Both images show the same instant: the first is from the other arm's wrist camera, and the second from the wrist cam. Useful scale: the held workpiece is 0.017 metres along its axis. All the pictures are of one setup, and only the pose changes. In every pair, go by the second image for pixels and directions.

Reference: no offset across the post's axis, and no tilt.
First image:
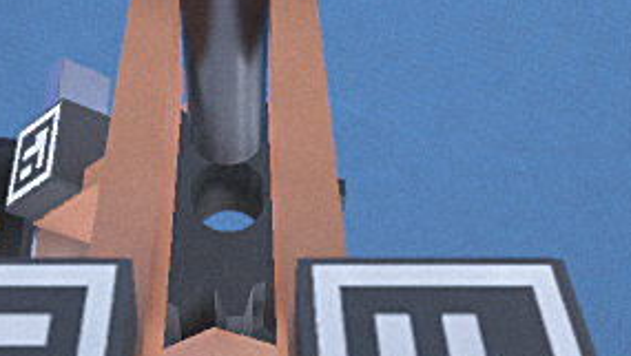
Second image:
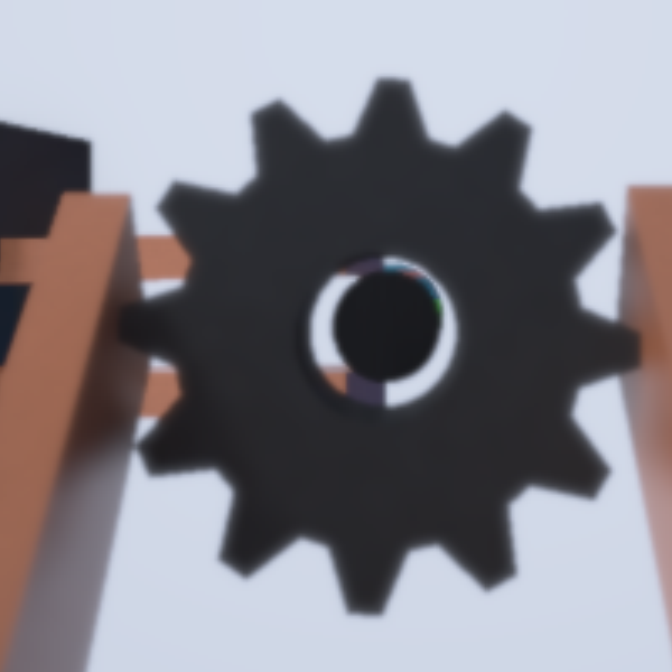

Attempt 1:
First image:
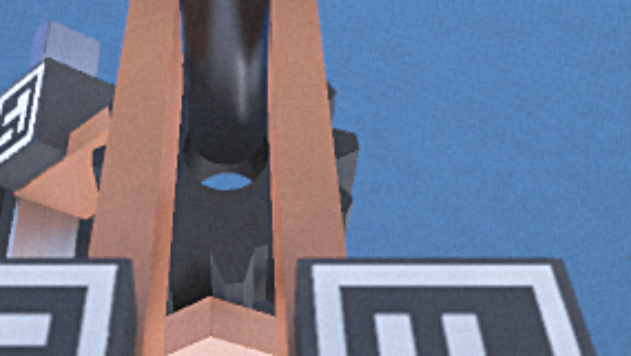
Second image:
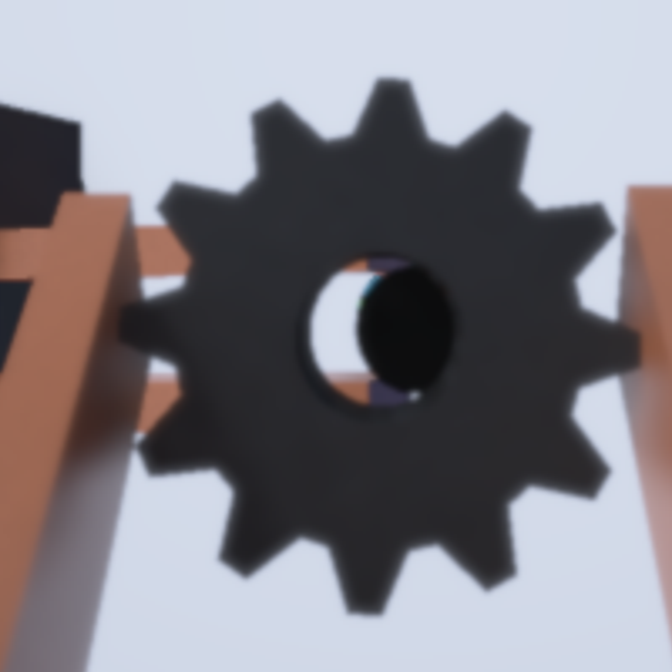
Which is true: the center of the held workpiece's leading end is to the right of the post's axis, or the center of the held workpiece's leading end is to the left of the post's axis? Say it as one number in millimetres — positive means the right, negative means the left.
-2.7
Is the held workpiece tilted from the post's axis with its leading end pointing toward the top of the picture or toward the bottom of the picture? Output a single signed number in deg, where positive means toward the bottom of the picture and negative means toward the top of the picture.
0
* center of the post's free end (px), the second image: (418, 329)
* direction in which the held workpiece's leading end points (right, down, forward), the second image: [-0.01, 0.20, 0.98]

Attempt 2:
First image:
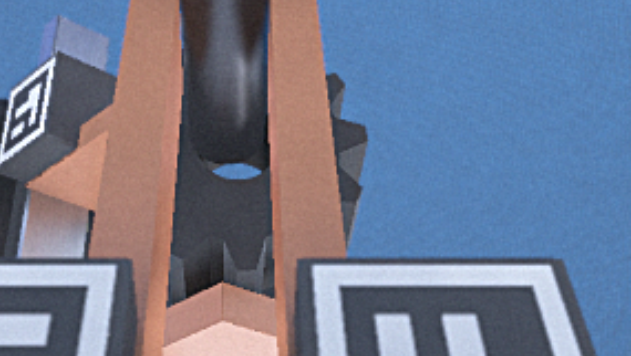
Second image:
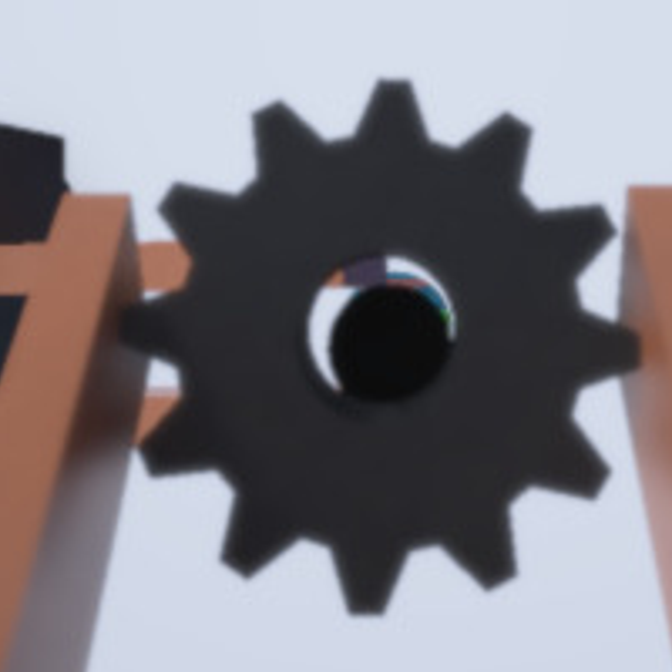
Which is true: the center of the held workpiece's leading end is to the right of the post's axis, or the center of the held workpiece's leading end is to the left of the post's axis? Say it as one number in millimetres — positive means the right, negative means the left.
-0.6
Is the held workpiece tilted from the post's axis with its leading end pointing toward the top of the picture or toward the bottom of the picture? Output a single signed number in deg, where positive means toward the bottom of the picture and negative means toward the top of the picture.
0
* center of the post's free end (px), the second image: (390, 347)
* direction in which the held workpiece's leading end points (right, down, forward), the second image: [-0.02, 0.19, 0.98]

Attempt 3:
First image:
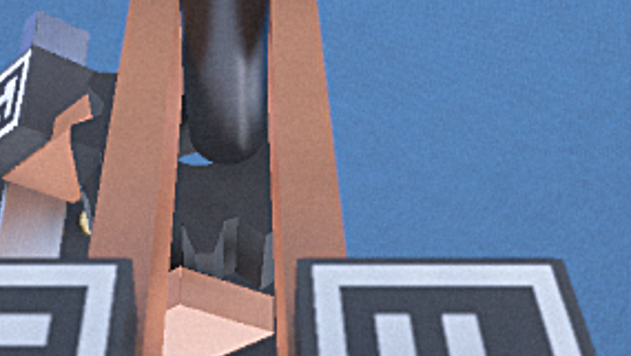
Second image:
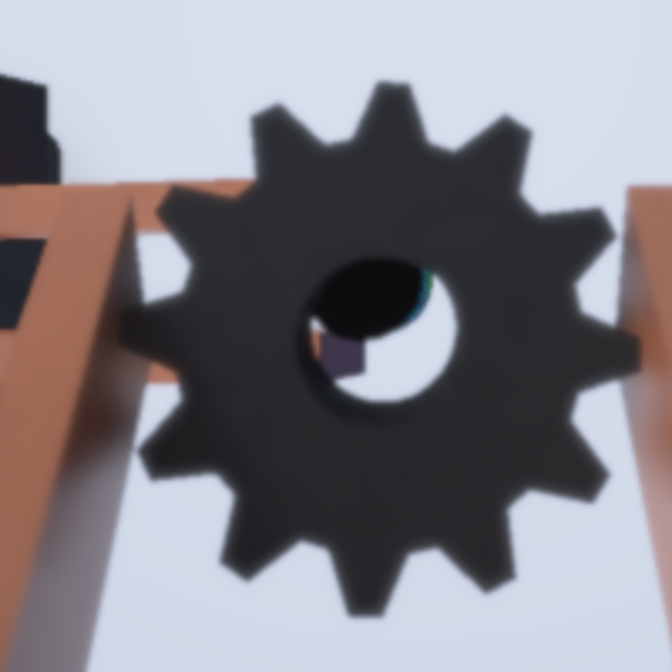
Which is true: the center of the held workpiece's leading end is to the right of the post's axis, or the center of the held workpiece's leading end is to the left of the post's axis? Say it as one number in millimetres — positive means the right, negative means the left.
1.7
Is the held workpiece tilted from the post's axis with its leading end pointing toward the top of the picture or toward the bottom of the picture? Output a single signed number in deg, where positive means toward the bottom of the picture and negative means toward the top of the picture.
-1
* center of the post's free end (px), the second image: (361, 278)
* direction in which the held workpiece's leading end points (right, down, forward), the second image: [-0.01, 0.16, 0.99]

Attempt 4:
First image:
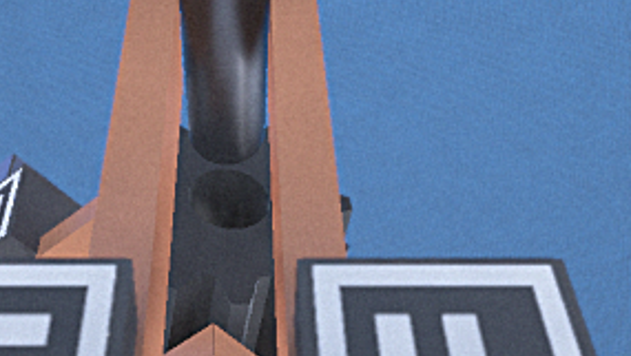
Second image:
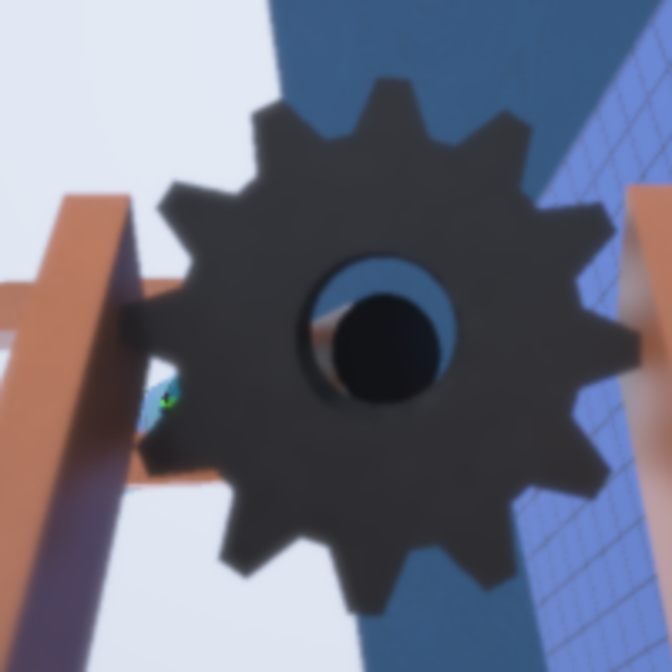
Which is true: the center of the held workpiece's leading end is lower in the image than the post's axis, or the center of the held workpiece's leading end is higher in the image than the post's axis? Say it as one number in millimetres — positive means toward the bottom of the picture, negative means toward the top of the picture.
-1.6
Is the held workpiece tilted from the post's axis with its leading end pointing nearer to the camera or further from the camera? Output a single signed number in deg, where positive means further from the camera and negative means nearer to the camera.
21
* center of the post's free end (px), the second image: (386, 351)
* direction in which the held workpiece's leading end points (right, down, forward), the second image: [-0.01, 0.20, 0.98]

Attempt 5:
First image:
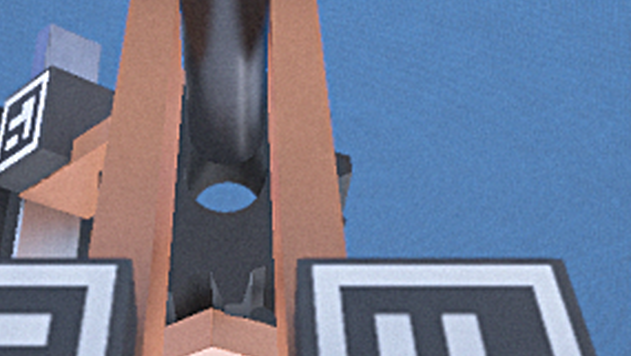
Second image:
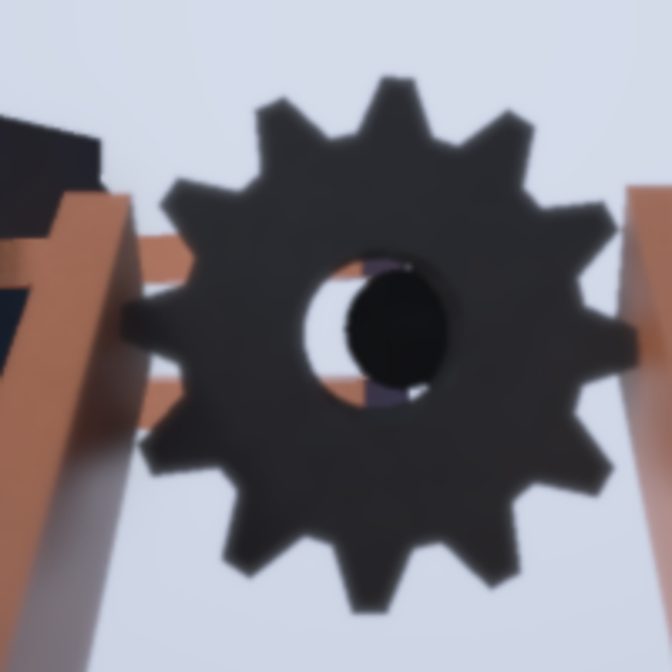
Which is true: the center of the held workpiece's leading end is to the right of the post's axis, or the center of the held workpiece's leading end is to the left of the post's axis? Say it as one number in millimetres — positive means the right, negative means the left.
-1.7
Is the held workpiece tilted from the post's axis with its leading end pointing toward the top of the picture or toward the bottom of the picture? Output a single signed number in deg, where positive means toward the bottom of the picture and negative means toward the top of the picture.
0
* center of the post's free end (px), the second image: (403, 328)
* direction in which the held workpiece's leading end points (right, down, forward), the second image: [-0.05, 0.21, 0.98]
